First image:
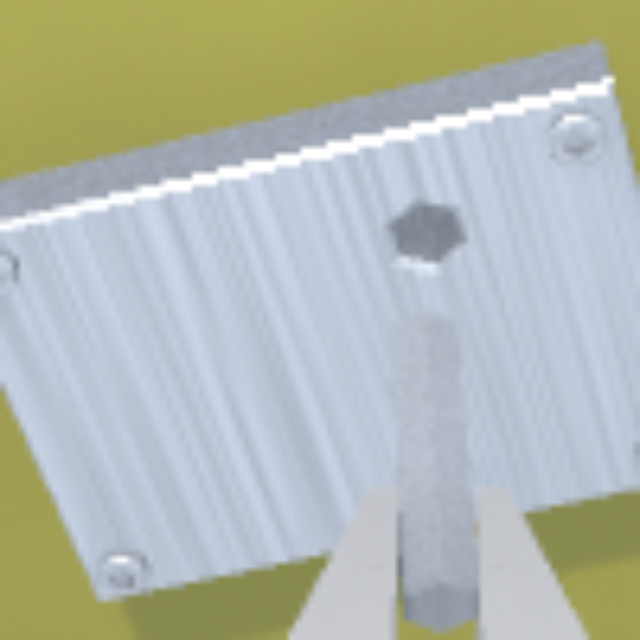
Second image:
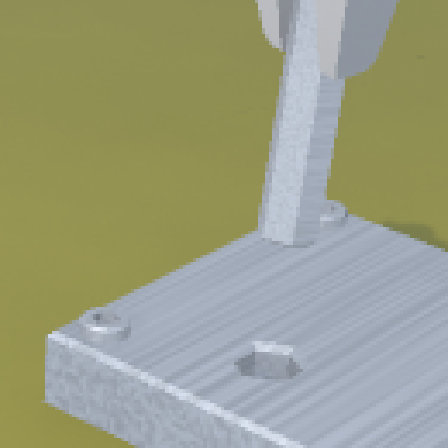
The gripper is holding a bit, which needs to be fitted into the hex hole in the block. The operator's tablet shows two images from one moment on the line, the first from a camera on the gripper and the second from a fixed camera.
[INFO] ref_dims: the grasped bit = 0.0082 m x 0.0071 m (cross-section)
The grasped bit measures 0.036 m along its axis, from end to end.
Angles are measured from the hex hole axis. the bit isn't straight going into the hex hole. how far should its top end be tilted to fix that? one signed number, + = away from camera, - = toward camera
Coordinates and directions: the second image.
-6°

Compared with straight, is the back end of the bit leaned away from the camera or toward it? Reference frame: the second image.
Away from the camera

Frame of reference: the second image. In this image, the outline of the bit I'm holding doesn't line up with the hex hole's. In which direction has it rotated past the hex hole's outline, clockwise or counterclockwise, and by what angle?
Clockwise, 15°.

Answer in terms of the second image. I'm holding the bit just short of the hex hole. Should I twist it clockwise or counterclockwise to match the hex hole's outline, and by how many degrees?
Counterclockwise, 15 degrees.
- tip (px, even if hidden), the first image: (425, 334)
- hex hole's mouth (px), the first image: (427, 237)
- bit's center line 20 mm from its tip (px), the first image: (433, 474)
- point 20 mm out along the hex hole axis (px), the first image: (429, 340)
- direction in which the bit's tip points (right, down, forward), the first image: [-0.05, -0.52, 0.85]
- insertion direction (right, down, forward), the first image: [-0.02, -0.42, 0.91]
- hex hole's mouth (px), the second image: (269, 360)
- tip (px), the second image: (286, 237)
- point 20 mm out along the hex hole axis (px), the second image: (282, 223)
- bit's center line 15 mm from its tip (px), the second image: (305, 126)
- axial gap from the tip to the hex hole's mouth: 18 mm
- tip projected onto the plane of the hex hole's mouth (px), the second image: (275, 360)
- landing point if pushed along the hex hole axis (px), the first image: (423, 242)

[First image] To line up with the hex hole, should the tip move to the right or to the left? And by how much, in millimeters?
0 mm
